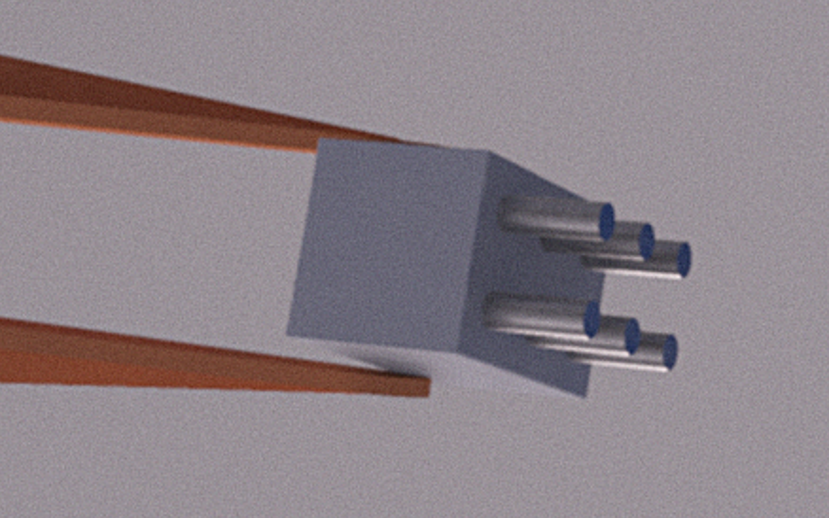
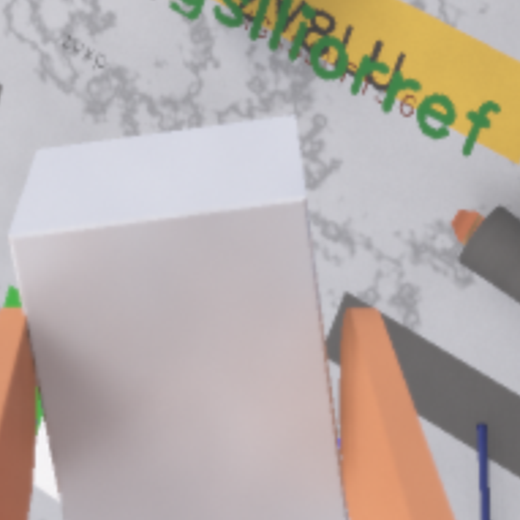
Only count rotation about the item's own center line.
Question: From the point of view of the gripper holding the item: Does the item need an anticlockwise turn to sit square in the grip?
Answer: no
